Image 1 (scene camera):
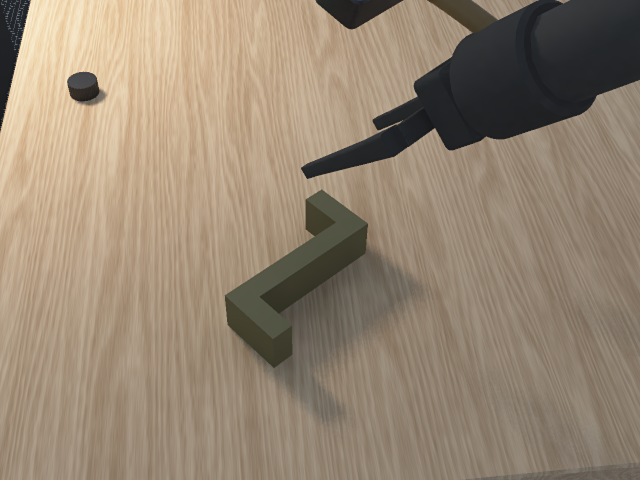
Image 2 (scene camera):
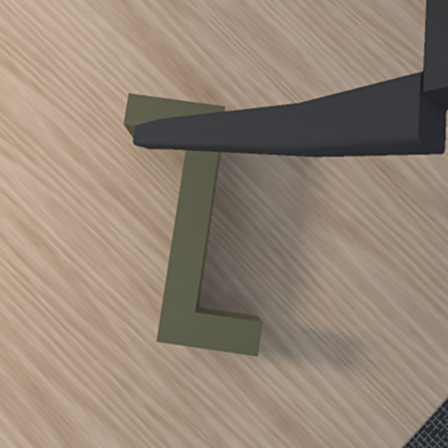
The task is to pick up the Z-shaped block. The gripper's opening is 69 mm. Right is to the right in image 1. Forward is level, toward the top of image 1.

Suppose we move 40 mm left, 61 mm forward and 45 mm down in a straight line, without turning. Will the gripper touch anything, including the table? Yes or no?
No
